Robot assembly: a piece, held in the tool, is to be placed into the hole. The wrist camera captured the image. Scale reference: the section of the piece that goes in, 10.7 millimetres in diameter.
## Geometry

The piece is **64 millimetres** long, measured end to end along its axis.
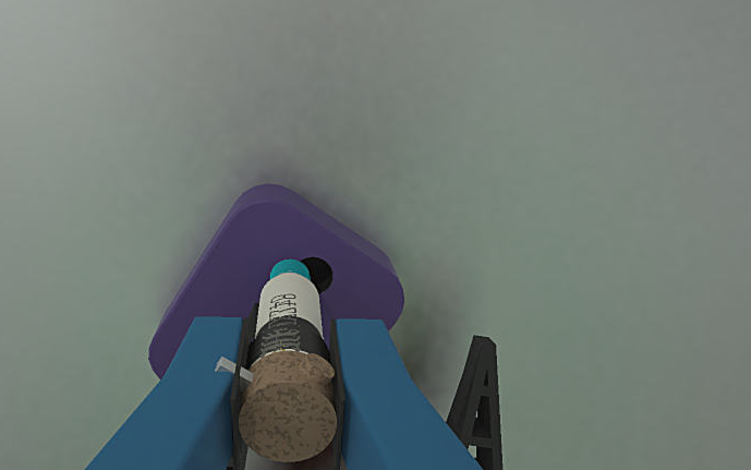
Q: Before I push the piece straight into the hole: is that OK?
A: No. Shift the piece 6.1 mm right. Then slide it straight in.
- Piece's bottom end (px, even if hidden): [290, 277]
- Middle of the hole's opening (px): [312, 276]
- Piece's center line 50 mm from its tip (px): [288, 378]
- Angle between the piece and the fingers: 2°
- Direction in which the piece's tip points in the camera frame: [-0.02, -0.45, 0.89]
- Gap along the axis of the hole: 0.9 mm
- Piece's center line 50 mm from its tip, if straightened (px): [288, 378]
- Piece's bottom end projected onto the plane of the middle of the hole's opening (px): [290, 275]
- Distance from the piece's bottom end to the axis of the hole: 6.1 mm
